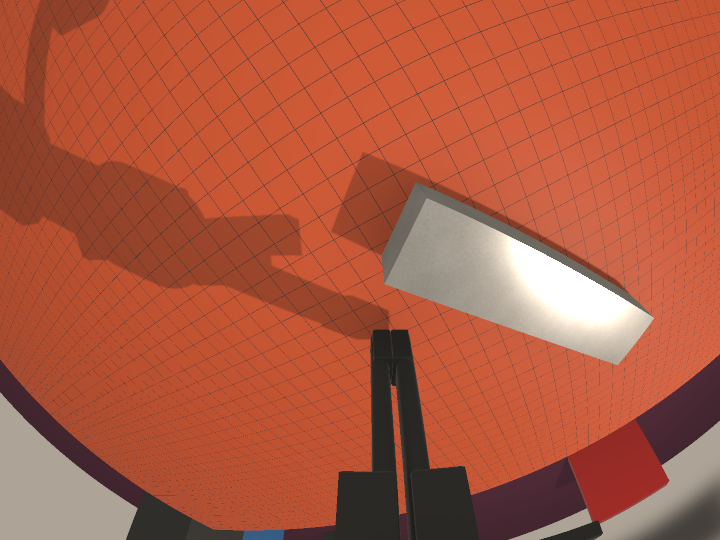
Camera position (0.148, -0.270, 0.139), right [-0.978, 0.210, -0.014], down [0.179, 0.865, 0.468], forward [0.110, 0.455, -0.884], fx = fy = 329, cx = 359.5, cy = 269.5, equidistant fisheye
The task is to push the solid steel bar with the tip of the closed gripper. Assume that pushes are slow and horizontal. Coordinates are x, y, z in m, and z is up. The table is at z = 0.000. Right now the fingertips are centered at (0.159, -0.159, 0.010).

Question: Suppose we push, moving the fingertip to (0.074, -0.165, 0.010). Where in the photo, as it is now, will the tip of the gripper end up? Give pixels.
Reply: (544, 303)

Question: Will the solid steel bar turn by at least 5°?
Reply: No

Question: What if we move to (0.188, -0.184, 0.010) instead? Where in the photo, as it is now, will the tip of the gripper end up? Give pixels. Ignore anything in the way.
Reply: (320, 314)

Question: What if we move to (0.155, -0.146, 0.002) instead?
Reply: (398, 350)

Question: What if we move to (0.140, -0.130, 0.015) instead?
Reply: (430, 380)
